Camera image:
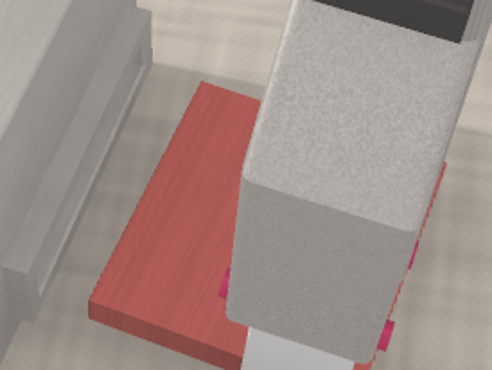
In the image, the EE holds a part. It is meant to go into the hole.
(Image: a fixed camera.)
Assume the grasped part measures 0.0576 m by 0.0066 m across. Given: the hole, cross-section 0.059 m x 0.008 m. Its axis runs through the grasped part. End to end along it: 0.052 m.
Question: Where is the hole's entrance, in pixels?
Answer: (95, 160)
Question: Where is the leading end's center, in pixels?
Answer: (146, 194)
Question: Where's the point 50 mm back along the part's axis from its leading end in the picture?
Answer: (389, 280)
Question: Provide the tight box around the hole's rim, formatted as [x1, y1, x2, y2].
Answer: [37, 40, 145, 292]
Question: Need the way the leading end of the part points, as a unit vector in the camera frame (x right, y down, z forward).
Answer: [-0.92, -0.32, 0.21]
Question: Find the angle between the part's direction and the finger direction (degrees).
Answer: 88.2 deg
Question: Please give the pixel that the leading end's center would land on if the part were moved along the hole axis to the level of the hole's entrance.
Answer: (96, 180)
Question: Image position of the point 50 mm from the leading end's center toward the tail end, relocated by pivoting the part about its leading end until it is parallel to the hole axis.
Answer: (395, 261)
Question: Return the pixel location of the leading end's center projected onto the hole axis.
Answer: (145, 174)
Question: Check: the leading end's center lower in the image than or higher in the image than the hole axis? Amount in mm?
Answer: Lower, 3.7 mm
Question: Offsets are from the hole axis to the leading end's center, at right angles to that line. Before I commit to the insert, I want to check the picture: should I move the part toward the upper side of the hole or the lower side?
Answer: Move it toward the upper side in the picture.
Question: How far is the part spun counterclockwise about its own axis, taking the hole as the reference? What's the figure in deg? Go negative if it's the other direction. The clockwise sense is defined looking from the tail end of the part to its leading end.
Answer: 0.0
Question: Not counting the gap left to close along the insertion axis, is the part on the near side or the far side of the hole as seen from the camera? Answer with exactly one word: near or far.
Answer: far
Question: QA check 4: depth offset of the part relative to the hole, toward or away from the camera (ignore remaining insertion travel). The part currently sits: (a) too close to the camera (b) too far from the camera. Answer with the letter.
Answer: b
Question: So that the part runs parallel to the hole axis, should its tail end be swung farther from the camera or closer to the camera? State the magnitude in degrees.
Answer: Closer, 0.5 deg
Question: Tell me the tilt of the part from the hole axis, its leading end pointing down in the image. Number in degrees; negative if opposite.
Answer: -4.3
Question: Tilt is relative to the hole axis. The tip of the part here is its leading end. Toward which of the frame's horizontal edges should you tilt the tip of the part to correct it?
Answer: Toward the bottom edge
